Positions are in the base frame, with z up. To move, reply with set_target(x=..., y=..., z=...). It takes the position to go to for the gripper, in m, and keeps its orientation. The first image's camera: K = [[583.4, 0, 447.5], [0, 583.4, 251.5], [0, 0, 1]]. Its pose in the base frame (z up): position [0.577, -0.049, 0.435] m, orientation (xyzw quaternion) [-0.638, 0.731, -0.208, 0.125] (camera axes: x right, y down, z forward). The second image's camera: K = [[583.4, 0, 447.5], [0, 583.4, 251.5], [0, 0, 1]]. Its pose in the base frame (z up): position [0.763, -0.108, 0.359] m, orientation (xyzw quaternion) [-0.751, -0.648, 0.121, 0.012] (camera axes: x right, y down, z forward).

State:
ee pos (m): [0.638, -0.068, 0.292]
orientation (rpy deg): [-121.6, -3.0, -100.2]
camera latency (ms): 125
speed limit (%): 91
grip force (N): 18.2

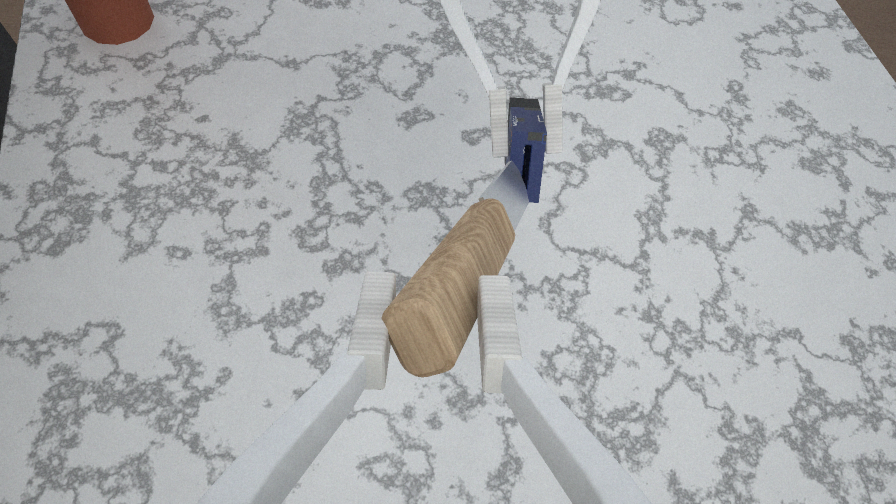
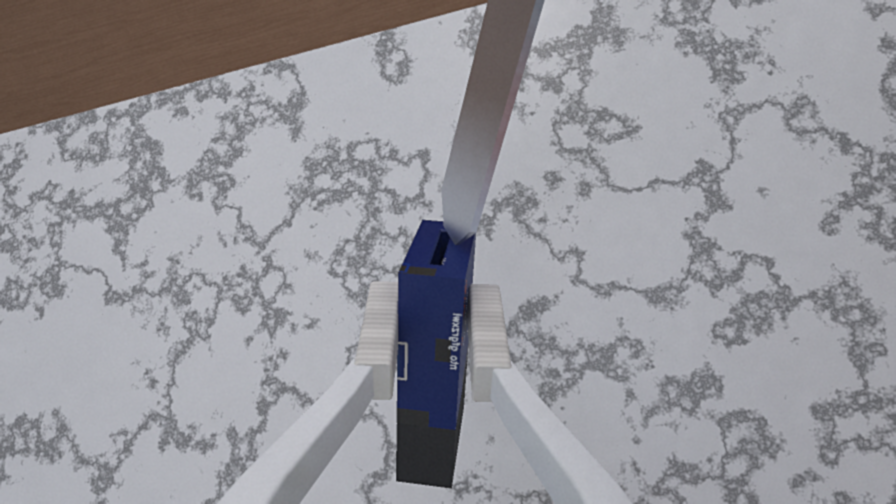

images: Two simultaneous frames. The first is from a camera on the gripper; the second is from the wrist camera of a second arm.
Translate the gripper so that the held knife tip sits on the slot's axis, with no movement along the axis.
set_target(x=0.640, y=-0.070, z=0.296)
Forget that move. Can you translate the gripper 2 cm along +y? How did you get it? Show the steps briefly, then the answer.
Now at [0.638, -0.068, 0.292]
Move by [0.000, 0.020, 0.000]
x: 0.638 + 0.000 = 0.638
y: -0.068 + 0.020 = -0.048
z: 0.292 + 0.000 = 0.292
Final answer: set_target(x=0.638, y=-0.048, z=0.292)
